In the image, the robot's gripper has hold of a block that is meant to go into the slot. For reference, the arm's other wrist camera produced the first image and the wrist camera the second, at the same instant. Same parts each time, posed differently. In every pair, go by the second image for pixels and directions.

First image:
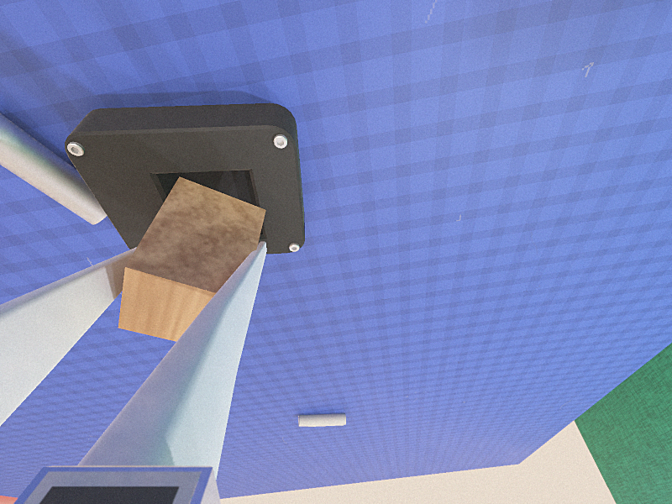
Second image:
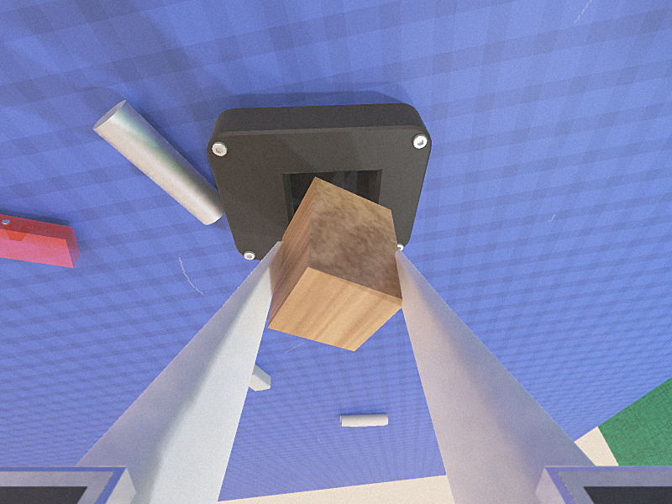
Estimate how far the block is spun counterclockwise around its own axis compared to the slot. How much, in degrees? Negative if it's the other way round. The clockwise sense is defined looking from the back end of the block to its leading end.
-27
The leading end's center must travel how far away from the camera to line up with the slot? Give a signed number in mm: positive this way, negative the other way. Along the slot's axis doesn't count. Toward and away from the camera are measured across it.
-2.6
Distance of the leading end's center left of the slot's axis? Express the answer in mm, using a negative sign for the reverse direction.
-0.2
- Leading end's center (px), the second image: (334,223)
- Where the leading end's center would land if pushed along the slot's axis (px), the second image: (333,213)

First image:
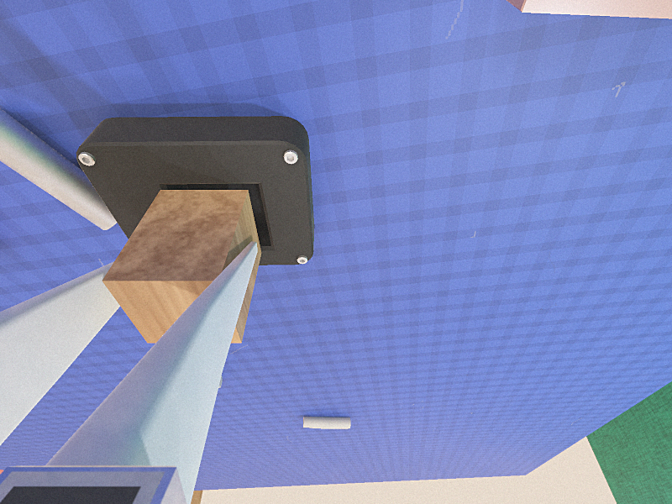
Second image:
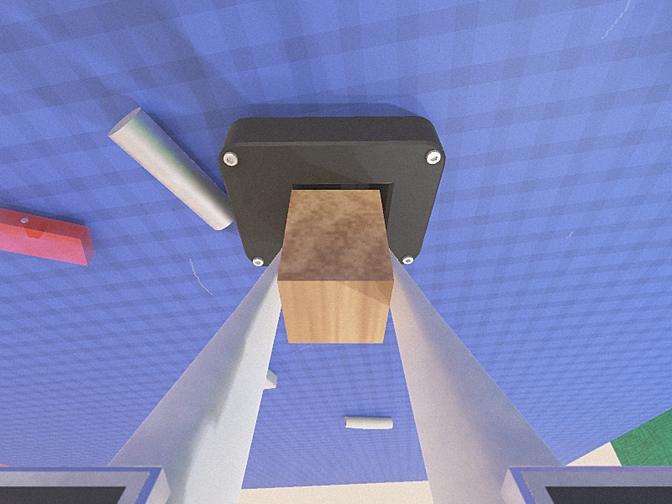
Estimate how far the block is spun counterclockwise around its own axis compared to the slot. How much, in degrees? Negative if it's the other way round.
0
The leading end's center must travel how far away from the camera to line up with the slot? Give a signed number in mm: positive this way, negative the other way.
-0.2
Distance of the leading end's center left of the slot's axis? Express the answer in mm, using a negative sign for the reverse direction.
+2.9
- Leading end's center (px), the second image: (335,223)
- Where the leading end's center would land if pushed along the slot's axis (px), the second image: (335,221)
